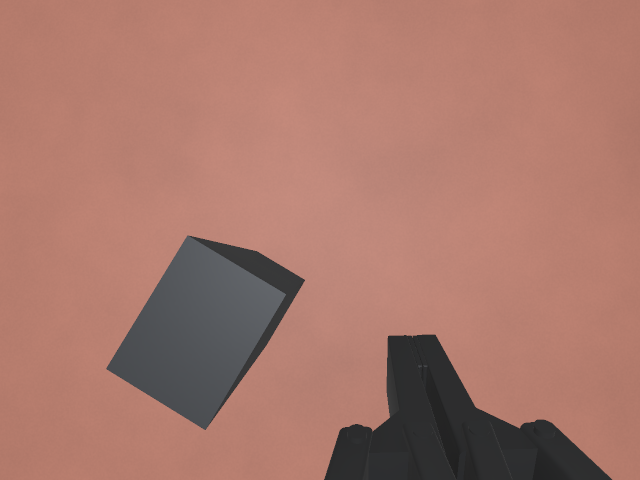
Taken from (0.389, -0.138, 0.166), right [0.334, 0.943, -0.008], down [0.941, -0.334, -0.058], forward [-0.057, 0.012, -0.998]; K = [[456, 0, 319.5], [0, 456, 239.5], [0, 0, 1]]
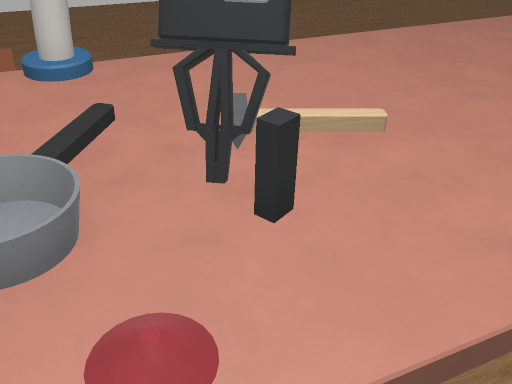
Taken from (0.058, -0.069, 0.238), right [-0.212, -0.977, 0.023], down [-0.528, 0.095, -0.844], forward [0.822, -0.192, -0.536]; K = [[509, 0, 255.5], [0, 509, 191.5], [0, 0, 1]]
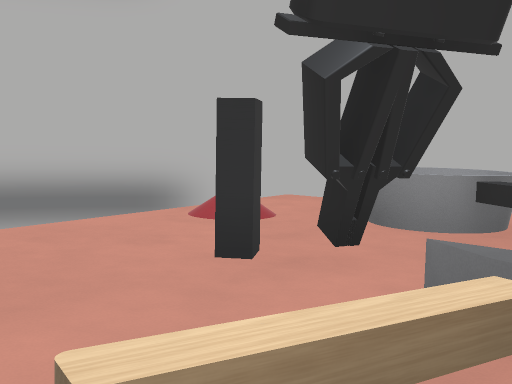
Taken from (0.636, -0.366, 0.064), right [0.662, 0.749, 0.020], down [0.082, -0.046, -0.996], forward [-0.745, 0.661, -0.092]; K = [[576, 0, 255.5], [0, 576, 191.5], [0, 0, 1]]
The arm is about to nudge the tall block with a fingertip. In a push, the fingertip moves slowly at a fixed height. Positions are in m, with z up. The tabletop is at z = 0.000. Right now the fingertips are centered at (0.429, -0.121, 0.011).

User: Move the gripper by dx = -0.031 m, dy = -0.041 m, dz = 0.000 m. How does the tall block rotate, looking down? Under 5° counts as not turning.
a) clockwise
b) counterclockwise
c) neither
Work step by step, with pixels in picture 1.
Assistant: The push goes from (410, 363) to (265, 316).
In picture 1, it goes mostly left.
The center of mass is at (240, 308). Projected to the push's height, it's at (257, 300).
The push's line passes below the center of mass.
Pushing left, below the center of mass, turns it clockwise.
Answer: a

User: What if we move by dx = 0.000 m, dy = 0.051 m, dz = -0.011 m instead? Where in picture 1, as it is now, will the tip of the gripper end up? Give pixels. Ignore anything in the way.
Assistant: (537, 309)

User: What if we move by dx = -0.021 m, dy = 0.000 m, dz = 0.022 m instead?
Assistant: (399, 310)
